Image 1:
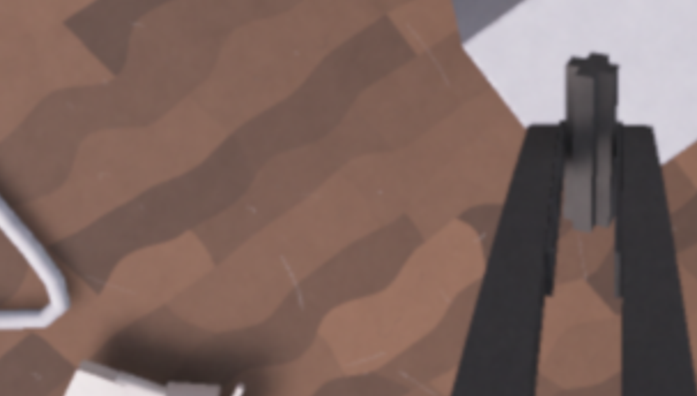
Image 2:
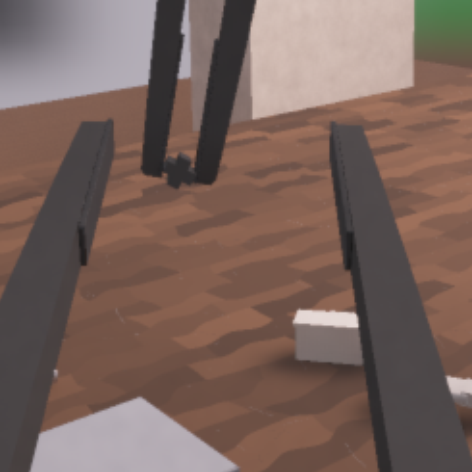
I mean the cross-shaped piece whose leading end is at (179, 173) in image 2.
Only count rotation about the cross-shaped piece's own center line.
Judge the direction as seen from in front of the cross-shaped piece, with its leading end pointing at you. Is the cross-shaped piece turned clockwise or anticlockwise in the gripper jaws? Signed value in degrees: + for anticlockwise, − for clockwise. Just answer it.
-18
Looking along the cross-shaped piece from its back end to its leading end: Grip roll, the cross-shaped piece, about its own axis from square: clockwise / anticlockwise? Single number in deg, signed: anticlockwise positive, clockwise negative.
18
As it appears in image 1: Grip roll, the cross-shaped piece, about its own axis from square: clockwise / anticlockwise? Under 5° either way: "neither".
clockwise
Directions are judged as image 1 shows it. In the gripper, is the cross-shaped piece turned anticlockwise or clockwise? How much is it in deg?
18° clockwise
